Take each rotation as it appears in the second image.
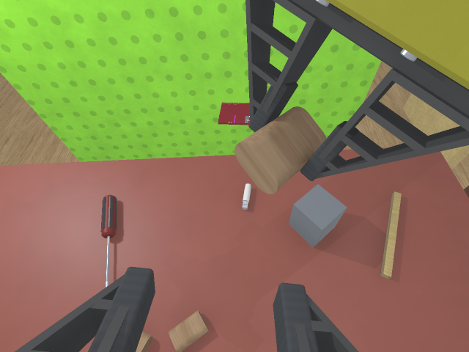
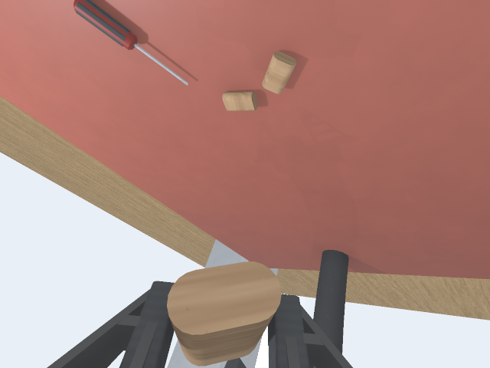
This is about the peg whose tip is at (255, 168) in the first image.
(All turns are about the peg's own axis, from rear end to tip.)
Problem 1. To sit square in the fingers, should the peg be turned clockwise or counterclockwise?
clockwise

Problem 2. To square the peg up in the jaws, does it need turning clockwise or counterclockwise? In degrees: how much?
16 degrees clockwise
